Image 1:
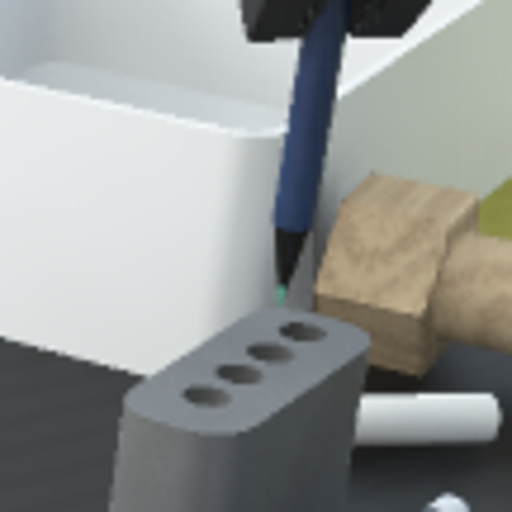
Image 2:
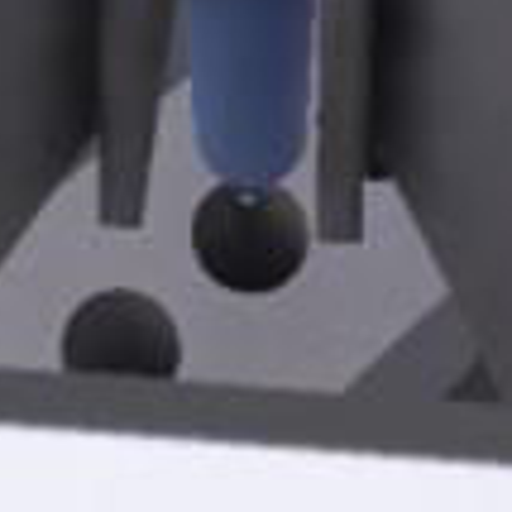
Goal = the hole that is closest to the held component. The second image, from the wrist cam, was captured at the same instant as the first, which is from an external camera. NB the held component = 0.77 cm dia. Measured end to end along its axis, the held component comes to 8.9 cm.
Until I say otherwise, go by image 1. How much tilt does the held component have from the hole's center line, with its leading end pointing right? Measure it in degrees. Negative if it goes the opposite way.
0
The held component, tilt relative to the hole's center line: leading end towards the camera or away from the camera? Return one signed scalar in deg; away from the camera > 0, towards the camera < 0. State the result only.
0
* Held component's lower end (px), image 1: [279, 305]
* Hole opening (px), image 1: [271, 353]
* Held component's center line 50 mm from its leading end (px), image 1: [321, 47]
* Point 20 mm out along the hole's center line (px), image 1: [287, 253]
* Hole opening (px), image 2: [250, 234]
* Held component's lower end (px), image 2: [250, 198]
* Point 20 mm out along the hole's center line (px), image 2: [249, 157]
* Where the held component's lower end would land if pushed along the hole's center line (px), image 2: [250, 233]
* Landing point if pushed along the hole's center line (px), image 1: [271, 352]
